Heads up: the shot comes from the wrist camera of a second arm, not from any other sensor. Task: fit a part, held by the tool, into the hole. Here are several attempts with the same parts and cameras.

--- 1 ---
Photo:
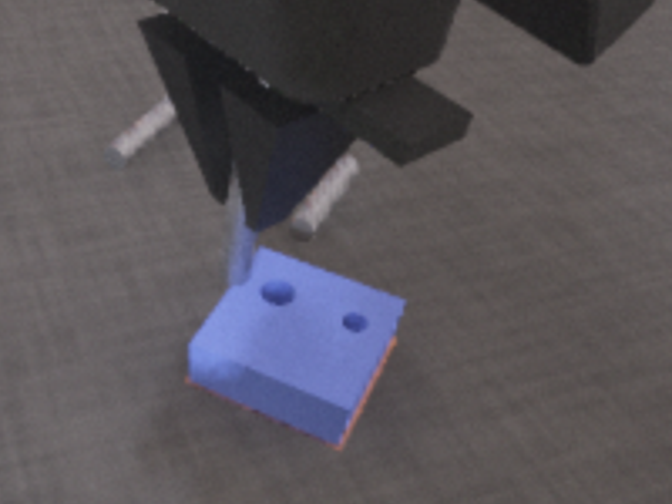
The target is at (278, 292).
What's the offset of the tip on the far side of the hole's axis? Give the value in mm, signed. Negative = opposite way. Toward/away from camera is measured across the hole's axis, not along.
4.7
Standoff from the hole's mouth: 0.4 mm

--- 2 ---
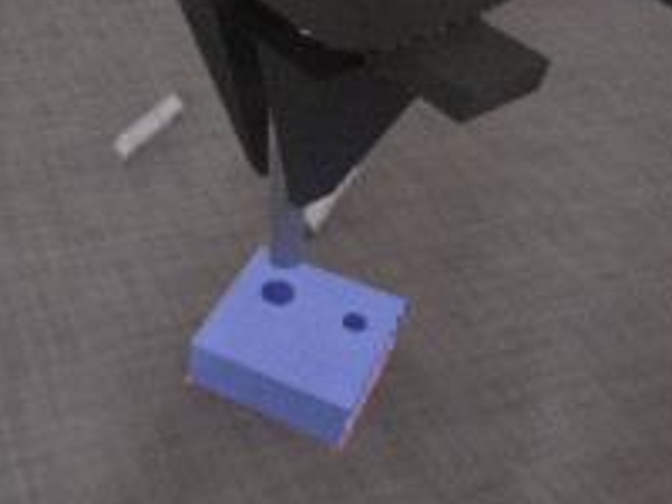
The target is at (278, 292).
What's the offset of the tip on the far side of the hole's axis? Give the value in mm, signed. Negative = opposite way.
-2.5
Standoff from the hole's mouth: 16.1 mm

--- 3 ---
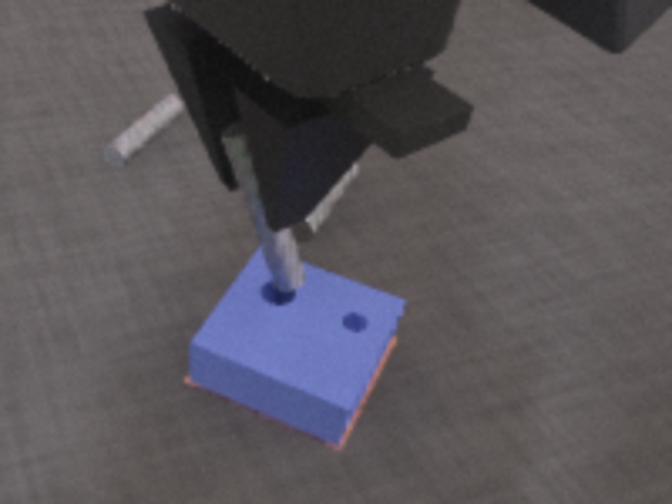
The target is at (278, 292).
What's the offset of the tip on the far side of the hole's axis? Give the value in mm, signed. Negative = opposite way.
2.9
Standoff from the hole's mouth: 2.2 mm

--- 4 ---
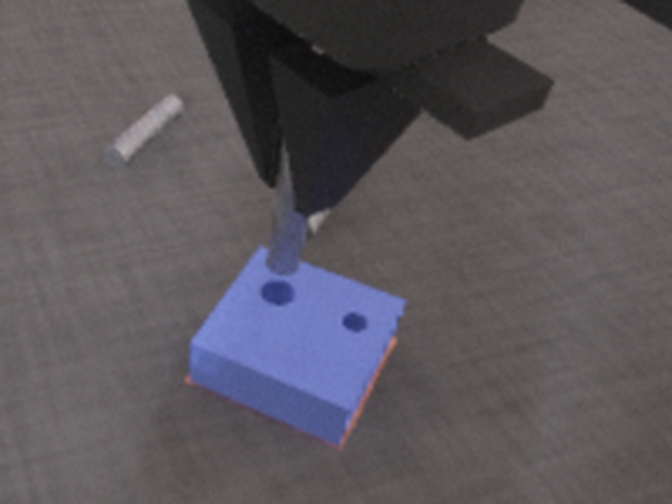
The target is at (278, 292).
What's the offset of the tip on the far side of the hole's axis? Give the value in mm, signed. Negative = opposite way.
0.0
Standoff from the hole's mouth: 11.3 mm

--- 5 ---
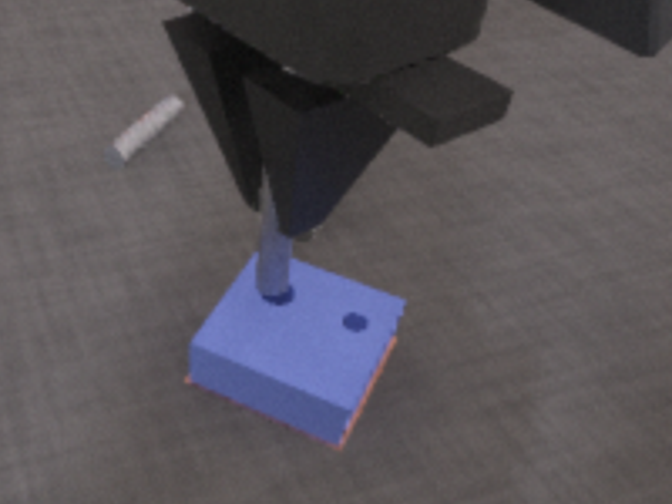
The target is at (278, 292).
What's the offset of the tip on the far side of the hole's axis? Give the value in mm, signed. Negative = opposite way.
-1.6
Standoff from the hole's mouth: 4.3 mm

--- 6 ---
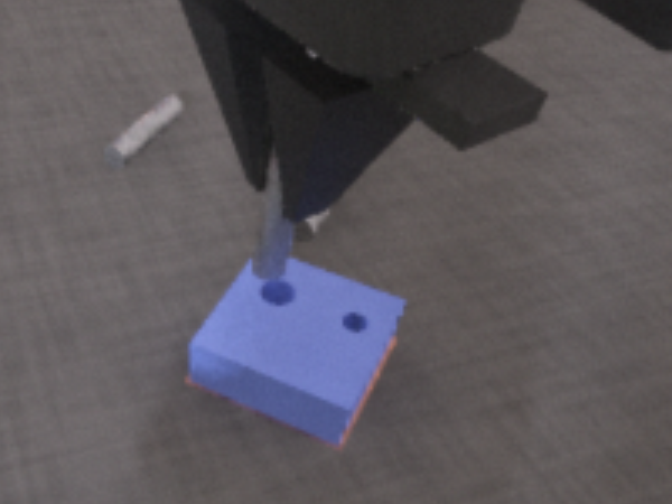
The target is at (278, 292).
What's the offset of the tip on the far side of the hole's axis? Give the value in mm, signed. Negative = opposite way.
-3.2
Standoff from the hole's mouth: 11.6 mm

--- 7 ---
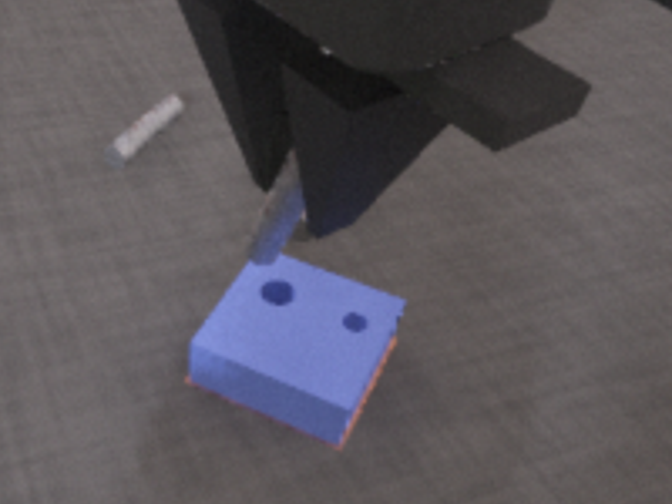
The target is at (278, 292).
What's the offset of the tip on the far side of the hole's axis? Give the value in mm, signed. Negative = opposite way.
-4.7
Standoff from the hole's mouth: 19.3 mm

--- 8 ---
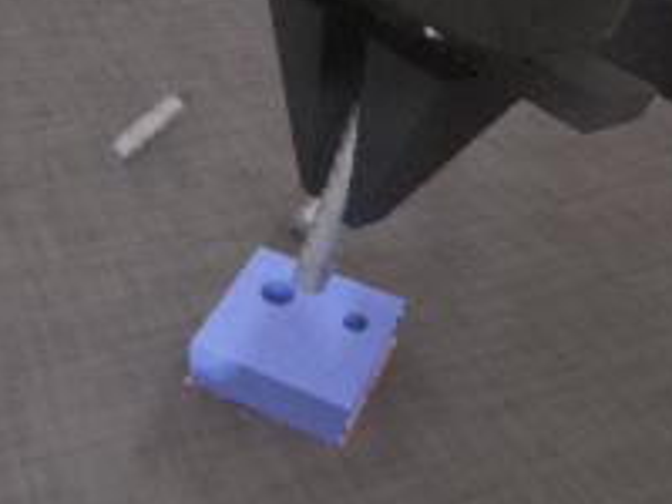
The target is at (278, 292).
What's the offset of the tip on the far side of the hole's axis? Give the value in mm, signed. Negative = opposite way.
-6.9
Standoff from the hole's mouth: 12.5 mm
